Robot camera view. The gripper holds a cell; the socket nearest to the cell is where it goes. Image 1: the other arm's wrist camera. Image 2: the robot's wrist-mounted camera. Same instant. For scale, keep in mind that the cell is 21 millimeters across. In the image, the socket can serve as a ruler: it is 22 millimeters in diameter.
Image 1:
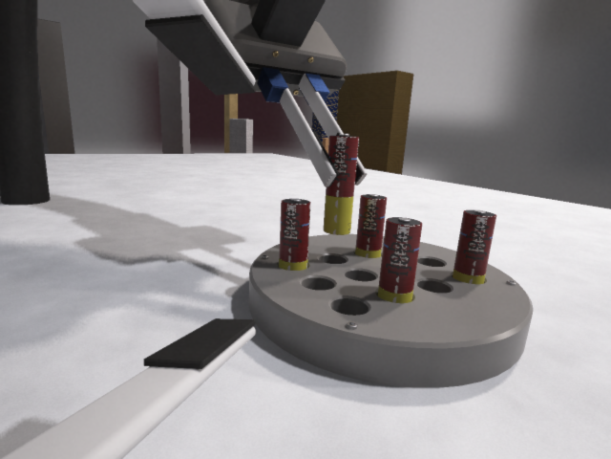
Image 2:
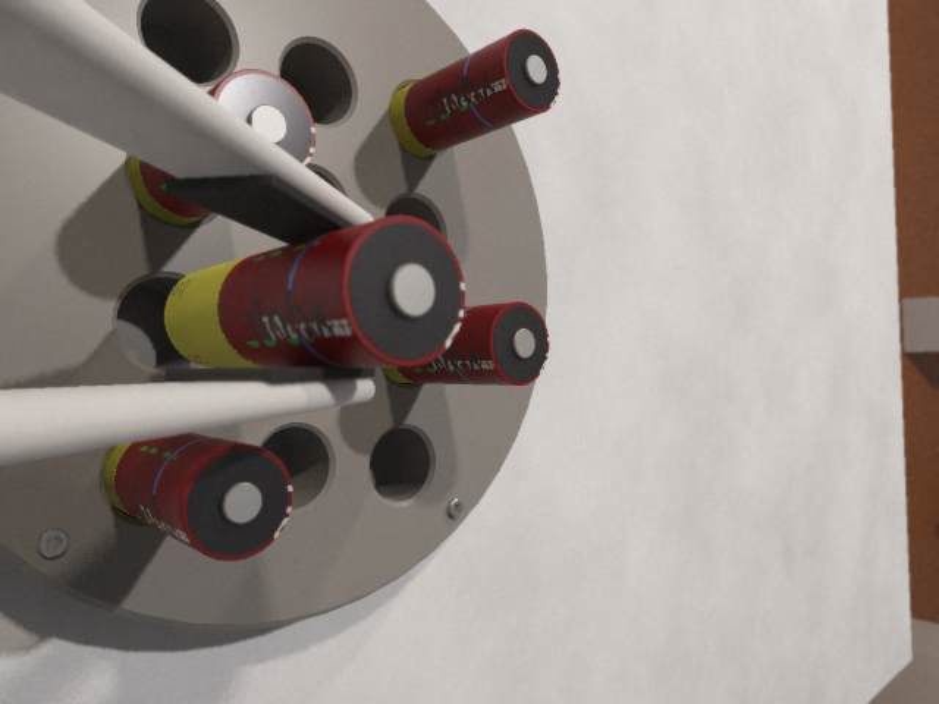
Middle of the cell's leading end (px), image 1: [336, 231]
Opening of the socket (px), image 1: [332, 258]
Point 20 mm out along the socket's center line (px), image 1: [334, 233]
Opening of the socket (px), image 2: [168, 323]
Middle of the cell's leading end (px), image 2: [214, 318]
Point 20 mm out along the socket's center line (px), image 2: [199, 318]
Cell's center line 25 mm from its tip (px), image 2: [266, 311]
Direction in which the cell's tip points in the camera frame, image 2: [-0.65, 0.02, 0.76]
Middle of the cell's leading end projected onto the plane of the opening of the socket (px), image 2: [178, 323]
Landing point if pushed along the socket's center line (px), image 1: [334, 259]
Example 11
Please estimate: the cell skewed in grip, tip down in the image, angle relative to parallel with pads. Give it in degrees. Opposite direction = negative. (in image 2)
0
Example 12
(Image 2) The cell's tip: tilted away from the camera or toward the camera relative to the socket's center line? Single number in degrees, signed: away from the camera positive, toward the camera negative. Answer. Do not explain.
0
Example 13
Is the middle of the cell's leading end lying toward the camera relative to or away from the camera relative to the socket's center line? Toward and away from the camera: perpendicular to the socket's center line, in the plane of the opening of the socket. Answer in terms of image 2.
Away
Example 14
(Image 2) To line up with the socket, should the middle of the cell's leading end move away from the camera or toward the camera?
Toward
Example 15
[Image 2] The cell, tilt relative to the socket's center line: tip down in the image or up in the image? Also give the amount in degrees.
0°
